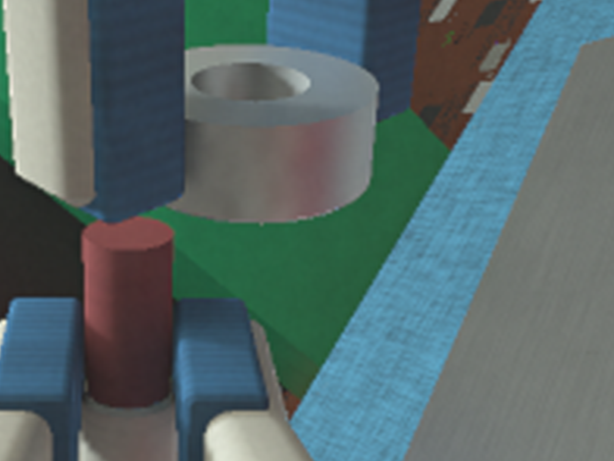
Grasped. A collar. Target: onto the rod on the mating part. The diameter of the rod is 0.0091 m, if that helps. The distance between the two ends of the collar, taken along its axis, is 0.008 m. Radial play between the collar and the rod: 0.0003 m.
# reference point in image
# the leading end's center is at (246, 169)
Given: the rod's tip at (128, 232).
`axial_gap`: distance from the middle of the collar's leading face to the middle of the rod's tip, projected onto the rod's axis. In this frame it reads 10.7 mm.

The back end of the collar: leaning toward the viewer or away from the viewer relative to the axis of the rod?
Toward
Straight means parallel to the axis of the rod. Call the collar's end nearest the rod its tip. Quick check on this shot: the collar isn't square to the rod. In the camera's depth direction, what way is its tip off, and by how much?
Away from the camera, 6°
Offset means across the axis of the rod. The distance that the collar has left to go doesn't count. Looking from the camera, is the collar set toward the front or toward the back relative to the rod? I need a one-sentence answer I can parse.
It is set toward the front.
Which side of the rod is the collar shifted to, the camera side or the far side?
The camera side, 12 mm.
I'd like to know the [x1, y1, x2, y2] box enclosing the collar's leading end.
[128, 126, 369, 224]
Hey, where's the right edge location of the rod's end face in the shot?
(173, 233)
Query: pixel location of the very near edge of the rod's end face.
(125, 249)
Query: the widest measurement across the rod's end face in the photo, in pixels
90 px
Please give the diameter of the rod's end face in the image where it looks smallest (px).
33 px
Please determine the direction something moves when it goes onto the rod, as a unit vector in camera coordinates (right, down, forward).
[0.00, 0.96, 0.30]
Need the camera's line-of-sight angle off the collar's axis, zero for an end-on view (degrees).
66°
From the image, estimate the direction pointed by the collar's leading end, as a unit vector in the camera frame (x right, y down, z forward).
[0.02, 0.92, 0.40]
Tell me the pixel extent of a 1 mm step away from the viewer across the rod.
3.7
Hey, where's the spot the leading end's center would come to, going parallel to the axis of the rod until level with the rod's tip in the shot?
(242, 286)
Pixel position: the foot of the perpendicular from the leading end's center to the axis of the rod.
(128, 129)
